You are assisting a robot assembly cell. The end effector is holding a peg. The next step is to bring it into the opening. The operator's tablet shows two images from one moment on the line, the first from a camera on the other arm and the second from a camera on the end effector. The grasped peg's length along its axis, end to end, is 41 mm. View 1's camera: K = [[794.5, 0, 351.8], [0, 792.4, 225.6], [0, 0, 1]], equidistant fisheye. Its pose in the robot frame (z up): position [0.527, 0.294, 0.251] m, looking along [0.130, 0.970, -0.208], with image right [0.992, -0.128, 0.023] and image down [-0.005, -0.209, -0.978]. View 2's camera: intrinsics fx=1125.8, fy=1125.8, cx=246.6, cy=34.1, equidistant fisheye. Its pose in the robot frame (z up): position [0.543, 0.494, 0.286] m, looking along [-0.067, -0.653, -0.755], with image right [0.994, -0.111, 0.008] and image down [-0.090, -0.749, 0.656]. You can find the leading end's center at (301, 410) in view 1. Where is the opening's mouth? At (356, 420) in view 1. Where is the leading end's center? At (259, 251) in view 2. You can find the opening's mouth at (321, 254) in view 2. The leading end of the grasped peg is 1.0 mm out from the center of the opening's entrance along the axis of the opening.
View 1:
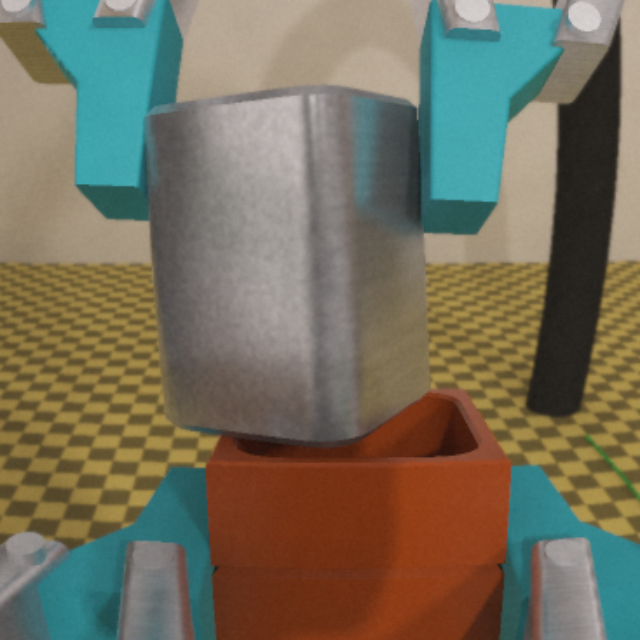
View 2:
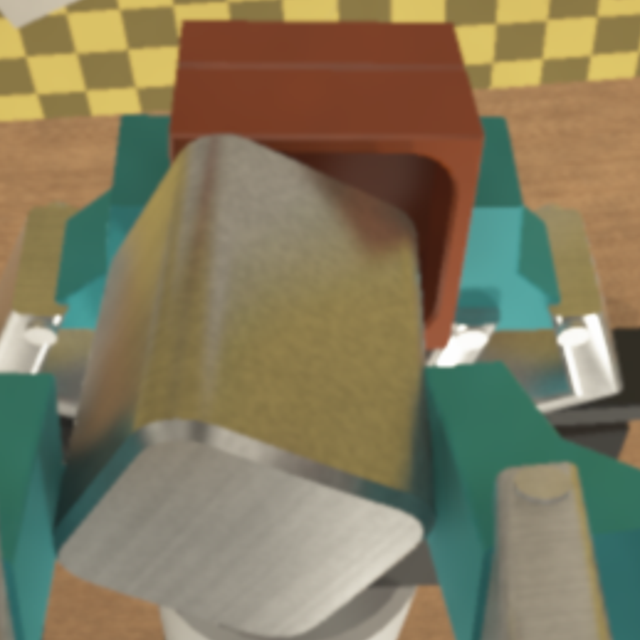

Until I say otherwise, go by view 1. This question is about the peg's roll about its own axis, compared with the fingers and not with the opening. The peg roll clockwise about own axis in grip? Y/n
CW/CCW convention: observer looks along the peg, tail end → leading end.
yes
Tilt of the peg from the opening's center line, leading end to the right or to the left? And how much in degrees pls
3.1° right
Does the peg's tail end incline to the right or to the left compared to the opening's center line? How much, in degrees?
3.1° left
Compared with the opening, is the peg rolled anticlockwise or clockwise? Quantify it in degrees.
27.5° clockwise
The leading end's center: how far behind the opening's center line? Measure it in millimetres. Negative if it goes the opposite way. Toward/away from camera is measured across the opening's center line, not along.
1
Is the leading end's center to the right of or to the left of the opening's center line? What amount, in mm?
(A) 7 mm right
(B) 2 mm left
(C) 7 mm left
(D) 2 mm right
C
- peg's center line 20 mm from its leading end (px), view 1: (292, 262)
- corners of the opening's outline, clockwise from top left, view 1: (256, 392), (451, 392), (485, 453), (230, 455)
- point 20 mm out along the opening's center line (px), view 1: (356, 271)
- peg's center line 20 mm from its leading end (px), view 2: (248, 381)
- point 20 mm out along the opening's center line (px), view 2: (328, 383)
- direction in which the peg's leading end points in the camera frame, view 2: [0.06, -0.52, 0.85]
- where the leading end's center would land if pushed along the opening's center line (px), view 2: (259, 245)
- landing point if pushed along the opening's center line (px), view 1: (301, 417)
